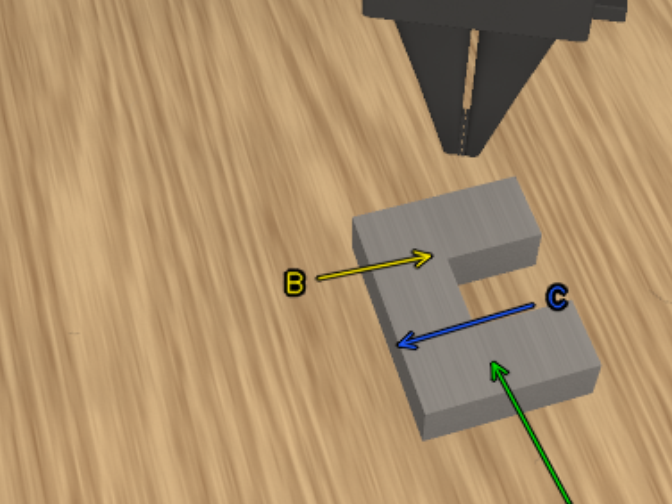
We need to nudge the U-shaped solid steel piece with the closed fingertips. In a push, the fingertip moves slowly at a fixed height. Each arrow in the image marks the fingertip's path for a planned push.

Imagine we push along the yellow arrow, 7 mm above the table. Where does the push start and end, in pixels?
From (318, 278) to (429, 256)

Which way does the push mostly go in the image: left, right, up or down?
right

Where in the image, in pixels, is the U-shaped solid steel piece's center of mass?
(461, 306)

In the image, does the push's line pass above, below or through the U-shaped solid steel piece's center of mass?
Above it

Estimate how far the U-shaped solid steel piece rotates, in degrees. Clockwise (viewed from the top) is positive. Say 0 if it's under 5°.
30
